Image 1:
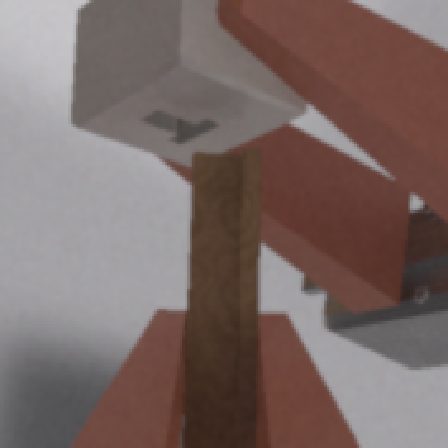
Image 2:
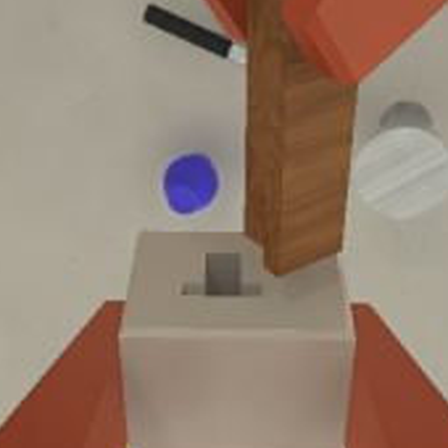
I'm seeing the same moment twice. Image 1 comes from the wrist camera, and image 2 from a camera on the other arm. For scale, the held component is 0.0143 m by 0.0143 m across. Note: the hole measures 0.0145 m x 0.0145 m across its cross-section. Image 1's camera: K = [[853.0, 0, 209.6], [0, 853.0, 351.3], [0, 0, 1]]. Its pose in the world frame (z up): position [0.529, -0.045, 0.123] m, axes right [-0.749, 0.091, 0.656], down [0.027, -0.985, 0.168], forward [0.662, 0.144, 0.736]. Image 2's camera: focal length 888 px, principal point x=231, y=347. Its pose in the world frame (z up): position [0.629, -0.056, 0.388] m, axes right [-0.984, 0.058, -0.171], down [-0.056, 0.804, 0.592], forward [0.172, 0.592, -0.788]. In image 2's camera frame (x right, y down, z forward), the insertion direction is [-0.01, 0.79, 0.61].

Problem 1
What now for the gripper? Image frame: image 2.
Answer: Turn the held component 37 degrees clockwise, as seen from its back end. Shift the held component 10.9 mm left and 5.9 mm farther from the camera. Then guide it straight in.
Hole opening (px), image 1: x=175, y=125
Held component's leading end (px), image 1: x=225, y=158
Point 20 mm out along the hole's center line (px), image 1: x=171, y=211
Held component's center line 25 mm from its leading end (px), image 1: x=222, y=270
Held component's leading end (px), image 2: x=283, y=248
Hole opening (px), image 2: x=223, y=273
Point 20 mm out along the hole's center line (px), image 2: x=223, y=176
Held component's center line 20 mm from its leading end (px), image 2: x=289, y=142
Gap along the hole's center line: 9.3 mm
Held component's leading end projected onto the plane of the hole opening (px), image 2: x=281, y=293
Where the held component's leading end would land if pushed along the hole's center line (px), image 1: x=227, y=118
